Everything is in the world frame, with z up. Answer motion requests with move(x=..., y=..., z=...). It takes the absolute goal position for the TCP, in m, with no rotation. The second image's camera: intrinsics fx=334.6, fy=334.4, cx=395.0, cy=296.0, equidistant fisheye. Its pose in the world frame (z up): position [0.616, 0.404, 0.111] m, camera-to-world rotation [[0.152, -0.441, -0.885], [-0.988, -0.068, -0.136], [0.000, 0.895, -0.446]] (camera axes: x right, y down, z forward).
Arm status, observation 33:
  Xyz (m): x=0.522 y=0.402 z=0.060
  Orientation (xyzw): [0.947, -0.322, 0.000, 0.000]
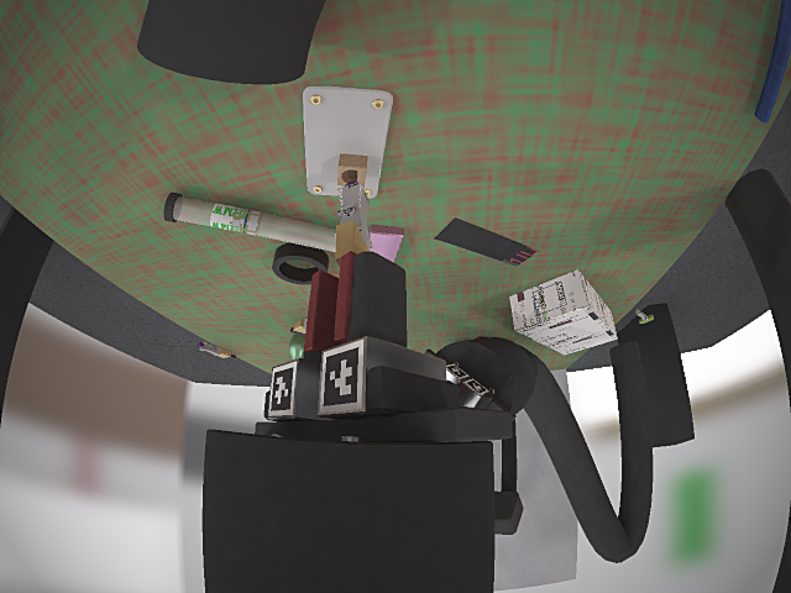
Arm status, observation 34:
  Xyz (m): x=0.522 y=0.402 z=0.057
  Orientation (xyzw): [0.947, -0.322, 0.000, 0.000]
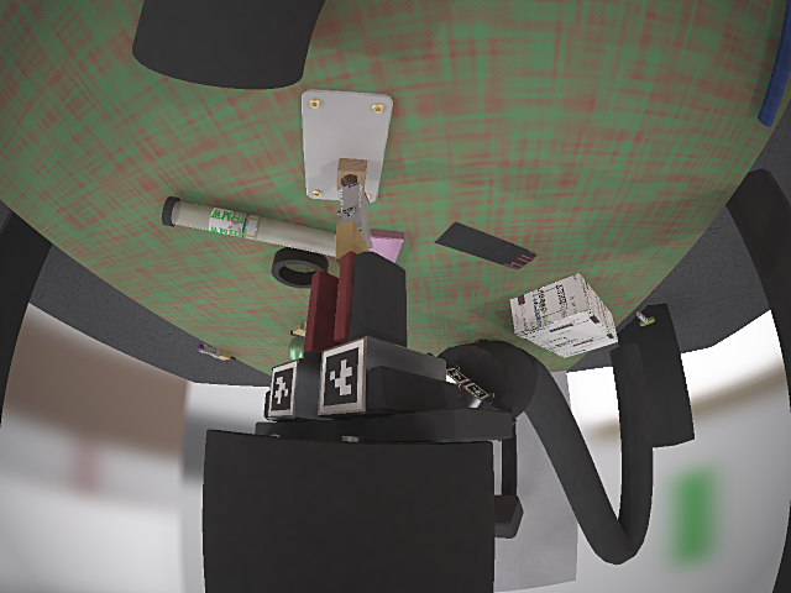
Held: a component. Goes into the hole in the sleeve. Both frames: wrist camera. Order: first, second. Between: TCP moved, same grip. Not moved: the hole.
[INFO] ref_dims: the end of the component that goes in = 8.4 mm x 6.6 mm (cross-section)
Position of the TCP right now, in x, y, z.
x=0.522 y=0.402 z=0.057
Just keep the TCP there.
move(x=0.522, y=0.402, z=0.057)
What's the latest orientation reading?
[0.947, -0.322, 0.000, 0.000]
